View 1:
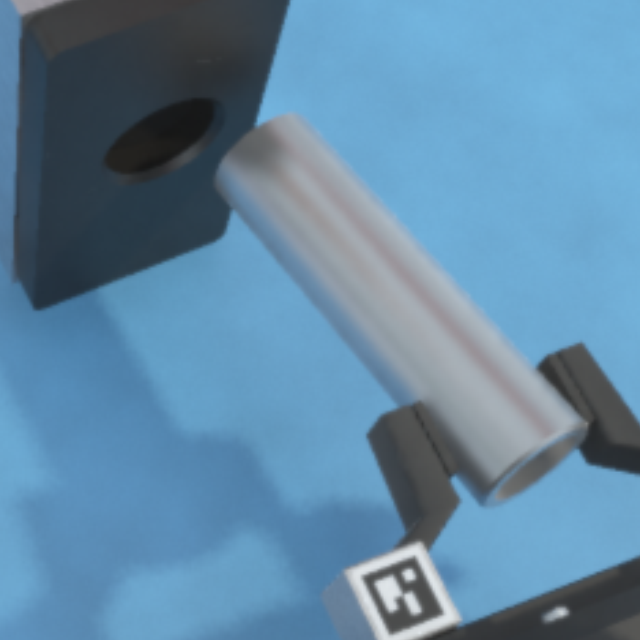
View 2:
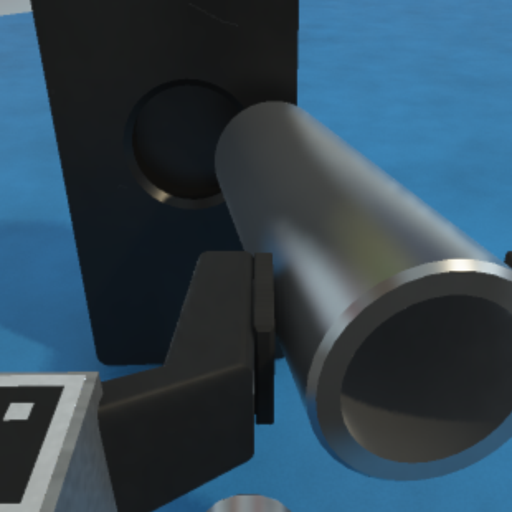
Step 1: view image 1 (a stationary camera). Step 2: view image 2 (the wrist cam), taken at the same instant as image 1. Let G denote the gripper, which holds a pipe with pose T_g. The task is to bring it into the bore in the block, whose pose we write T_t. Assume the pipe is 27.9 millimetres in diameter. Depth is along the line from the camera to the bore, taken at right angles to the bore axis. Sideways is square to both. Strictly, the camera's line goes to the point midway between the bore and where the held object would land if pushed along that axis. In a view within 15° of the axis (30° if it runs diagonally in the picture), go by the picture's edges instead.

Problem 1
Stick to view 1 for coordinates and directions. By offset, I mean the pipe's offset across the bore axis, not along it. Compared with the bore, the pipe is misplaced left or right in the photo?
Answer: Right
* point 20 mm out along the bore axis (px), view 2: [187, 175]
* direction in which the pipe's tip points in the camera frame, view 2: [-0.17, -0.44, 0.88]
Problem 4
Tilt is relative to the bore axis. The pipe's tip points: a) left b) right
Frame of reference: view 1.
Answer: a
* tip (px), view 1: [261, 155]
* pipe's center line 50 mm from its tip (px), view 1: [394, 306]
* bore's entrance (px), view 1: [164, 142]
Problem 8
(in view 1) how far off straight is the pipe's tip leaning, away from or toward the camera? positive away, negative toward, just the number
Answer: +3°
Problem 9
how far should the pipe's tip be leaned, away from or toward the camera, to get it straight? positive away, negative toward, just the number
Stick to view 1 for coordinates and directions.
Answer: -3°
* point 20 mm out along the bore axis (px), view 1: [202, 207]
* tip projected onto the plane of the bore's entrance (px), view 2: [268, 144]
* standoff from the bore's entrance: 13.0 mm
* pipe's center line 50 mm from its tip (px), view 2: [325, 233]
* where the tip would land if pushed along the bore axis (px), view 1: [236, 114]
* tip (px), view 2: [272, 161]
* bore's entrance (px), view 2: [190, 147]
